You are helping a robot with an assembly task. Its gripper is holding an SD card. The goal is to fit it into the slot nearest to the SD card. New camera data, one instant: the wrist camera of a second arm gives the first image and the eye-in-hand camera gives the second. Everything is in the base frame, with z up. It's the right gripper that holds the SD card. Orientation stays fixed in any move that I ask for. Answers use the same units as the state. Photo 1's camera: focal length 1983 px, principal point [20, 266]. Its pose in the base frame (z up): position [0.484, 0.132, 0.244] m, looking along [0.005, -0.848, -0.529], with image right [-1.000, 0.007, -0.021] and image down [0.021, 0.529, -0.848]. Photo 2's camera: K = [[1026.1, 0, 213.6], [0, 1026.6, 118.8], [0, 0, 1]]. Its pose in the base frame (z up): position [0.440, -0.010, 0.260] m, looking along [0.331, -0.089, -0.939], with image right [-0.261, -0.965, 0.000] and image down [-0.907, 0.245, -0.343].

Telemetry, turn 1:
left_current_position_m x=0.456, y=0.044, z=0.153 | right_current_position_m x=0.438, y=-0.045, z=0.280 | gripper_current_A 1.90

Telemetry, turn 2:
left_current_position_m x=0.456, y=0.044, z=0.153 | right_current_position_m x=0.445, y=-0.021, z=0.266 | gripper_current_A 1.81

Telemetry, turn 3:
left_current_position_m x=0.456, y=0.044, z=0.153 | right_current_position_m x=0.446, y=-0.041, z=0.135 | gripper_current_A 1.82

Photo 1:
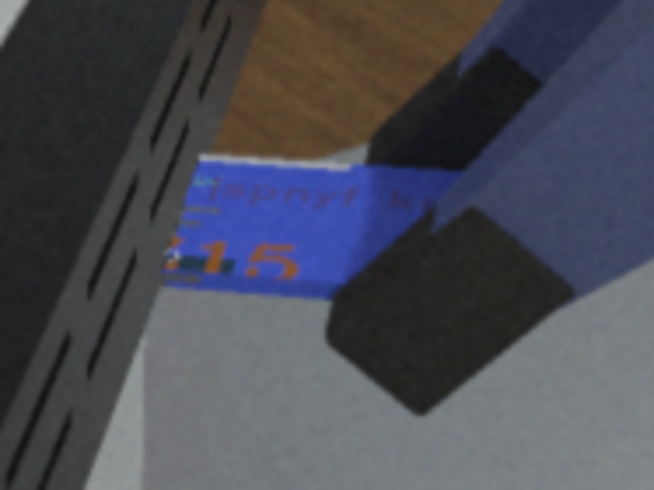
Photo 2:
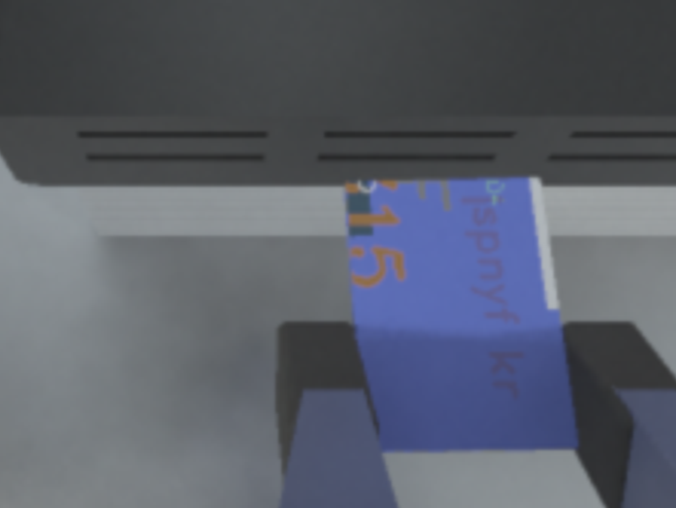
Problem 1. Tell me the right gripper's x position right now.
0.446

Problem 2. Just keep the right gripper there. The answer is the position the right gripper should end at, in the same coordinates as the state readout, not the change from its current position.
x=0.446, y=-0.041, z=0.135
